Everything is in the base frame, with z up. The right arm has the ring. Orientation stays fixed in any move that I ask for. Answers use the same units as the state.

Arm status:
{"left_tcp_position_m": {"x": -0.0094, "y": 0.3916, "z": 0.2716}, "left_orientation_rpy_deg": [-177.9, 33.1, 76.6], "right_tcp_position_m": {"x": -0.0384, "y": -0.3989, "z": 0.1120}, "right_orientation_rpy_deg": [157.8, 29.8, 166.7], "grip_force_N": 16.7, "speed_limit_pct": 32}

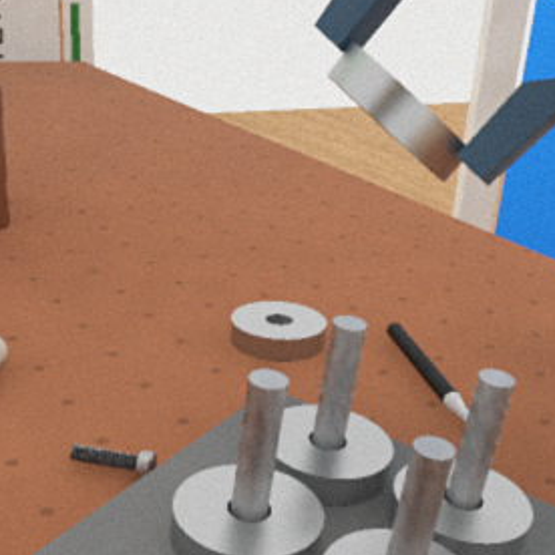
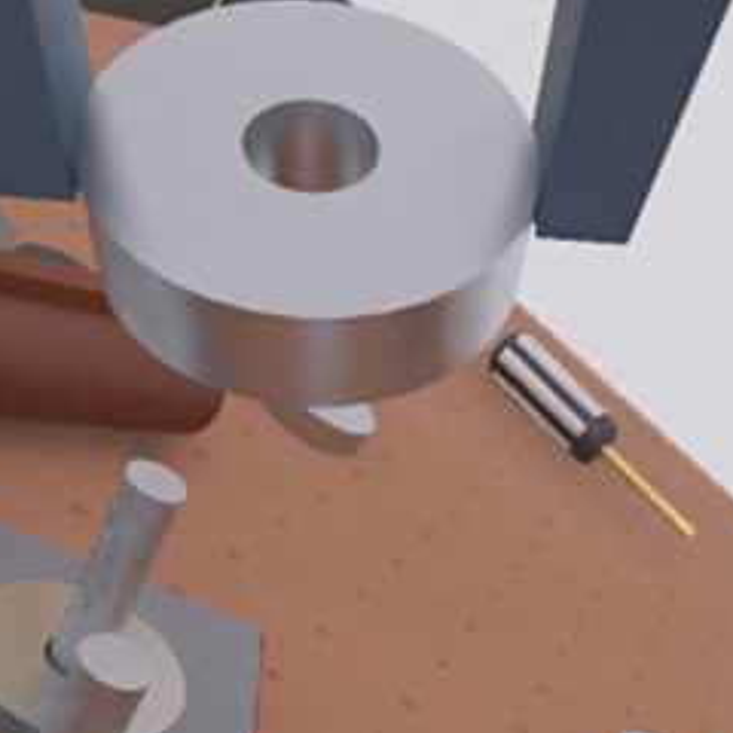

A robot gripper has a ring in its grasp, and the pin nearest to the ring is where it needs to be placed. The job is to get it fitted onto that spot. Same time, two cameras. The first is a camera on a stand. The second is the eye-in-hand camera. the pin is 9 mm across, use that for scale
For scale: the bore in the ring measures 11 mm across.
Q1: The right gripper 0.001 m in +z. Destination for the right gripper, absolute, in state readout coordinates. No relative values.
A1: {"x": -0.0384, "y": -0.3989, "z": 0.1130}
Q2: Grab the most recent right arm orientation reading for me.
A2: [157.8, 29.8, 166.7]
